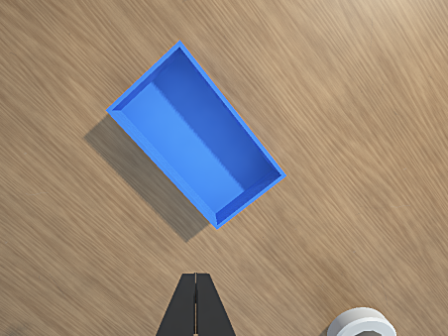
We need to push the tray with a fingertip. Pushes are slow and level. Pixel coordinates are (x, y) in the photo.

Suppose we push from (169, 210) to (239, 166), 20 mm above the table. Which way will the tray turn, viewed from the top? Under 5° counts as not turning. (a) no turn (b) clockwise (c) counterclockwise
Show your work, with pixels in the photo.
In the photo, it goes mostly right.
The center of mass is at (199, 141).
The push's line passes below the center of mass.
Pushing right, below the center of mass, turns it counterclockwise.
Answer: c
